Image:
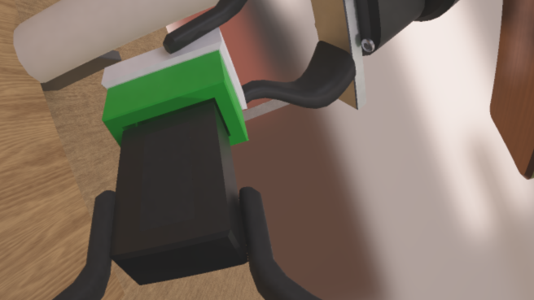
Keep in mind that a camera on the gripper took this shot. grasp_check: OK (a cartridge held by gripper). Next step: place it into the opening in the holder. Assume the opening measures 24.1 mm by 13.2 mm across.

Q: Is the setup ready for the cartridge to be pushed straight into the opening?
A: Yes. It's lined up and straight, so push it straight in.
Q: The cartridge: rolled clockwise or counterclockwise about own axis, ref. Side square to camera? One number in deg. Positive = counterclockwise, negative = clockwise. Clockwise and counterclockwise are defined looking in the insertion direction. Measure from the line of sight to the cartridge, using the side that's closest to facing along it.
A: 21
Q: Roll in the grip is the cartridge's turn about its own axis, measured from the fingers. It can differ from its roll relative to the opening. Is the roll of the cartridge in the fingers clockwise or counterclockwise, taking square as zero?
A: counterclockwise
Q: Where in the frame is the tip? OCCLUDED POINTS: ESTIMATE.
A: (176, 132)
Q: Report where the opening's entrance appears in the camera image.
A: (177, 131)
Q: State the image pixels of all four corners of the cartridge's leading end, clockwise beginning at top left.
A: (127, 130), (211, 103), (224, 135), (145, 158)
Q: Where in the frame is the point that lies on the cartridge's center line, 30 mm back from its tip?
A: (178, 234)
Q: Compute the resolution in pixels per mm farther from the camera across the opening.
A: 3.0
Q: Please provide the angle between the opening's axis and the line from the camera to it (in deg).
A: 42°
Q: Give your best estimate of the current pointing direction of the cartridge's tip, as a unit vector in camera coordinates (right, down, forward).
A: [-0.03, -0.62, 0.79]
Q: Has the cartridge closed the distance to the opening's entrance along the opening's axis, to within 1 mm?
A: yes
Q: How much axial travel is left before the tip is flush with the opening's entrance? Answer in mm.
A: 0.2 mm
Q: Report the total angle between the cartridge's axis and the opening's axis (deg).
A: 0°
